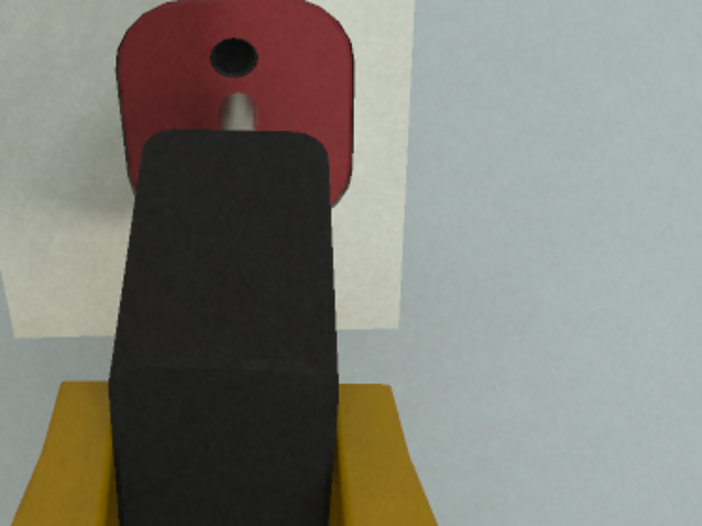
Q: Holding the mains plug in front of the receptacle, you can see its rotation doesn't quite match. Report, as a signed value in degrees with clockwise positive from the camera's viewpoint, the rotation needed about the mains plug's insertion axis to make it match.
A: -2.8 degrees
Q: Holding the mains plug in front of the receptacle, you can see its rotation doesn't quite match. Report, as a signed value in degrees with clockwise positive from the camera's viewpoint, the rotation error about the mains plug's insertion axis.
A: +2.8 degrees
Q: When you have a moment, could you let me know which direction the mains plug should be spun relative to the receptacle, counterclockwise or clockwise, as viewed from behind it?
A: Counterclockwise
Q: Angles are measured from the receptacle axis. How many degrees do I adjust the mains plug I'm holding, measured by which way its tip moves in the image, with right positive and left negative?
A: -1.9°
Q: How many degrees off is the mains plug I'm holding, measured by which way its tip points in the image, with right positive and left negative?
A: 1.9°
